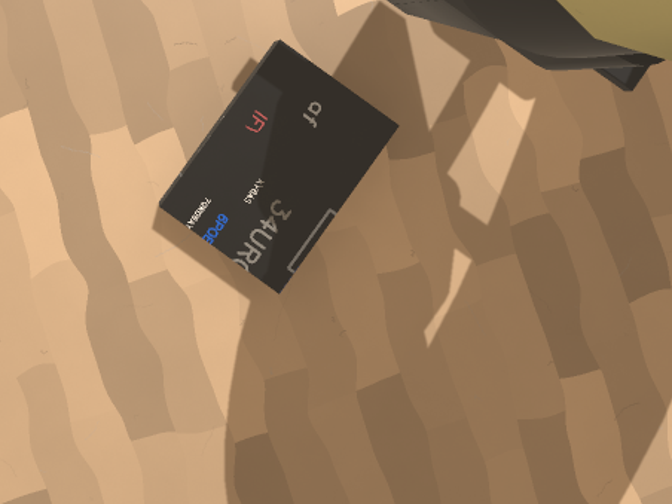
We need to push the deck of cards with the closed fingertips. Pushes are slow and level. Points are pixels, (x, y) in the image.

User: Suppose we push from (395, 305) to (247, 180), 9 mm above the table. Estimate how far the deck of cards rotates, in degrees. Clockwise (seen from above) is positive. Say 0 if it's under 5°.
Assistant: 28
